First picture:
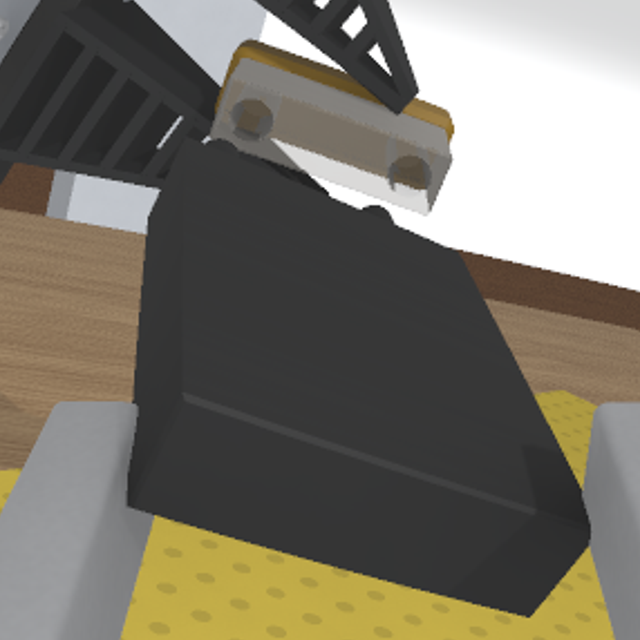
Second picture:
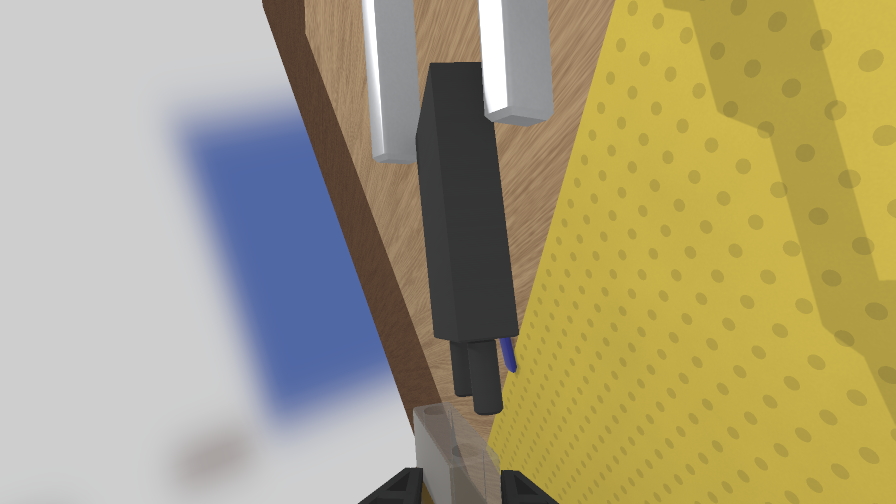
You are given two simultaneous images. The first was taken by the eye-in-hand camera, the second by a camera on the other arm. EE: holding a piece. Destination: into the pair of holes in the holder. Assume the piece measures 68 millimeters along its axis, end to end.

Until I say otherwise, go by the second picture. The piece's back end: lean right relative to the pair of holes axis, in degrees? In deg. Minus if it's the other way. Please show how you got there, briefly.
Leading end at (476, 402)
50 mm back along its center line: (452, 180)
If it were straight, that would be at (461, 171)
The difference has a component of 8.9 px left
At about 4.51 px/mm, that's 8.9 / 4.51 = 2.0 mm
Its back end leans asin(2.0 / 50) = 2° that way, so its leading end points right
Answer: -2

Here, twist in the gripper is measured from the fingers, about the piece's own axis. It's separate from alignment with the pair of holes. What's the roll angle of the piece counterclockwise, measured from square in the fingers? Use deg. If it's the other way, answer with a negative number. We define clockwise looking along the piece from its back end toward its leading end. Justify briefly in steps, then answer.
Across its leading end, its midline runs from (464, 404) to (488, 401)
Square in the fingers, that would run from (466, 405) to (485, 400)
So it's rolled about 28° clockwise
Answer: -28

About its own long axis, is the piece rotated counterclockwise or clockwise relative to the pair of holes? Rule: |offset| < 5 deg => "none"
clockwise

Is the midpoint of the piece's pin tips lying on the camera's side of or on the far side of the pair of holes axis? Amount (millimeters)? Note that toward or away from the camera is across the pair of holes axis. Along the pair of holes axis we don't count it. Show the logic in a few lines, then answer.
The second picture: leading end at (476, 402), pair of holes at (449, 428)
The first picture: leading end at (296, 189), pair of holes at (330, 148)
Let g be the gap along the axis, d the offset away from the second picture's camera, and s the offset to the right in the second picture
s ≈ 6.2 mm
In the second picture it looks 4.7 mm out along the axis: 0.93 g + 0.38 d - 0.01 s = 4.7
In the first picture it looks -3.9 mm across the axis (right is positive): 0.87 d - 0.5 s = -3.9
Solving: g = 5.5 mm, d = -0.9 mm
Answer: camera's side, 0.9 mm

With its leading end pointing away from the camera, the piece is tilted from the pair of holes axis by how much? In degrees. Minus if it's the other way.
-10

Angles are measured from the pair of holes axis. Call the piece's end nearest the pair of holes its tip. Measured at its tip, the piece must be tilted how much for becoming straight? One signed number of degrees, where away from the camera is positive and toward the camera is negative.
+10°

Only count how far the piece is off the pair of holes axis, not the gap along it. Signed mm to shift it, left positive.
6.2 mm

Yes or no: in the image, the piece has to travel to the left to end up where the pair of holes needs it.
Yes
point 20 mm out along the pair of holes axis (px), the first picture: (325, 194)
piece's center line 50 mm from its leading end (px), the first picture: (347, 395)
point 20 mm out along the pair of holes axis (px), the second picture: (443, 337)
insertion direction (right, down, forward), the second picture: [0.06, 1.00, 0.04]
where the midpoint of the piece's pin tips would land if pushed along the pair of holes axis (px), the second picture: (478, 428)
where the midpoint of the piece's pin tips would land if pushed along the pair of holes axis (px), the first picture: (299, 177)

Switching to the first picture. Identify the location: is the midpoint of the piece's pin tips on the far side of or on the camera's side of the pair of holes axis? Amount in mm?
far side, 5.0 mm
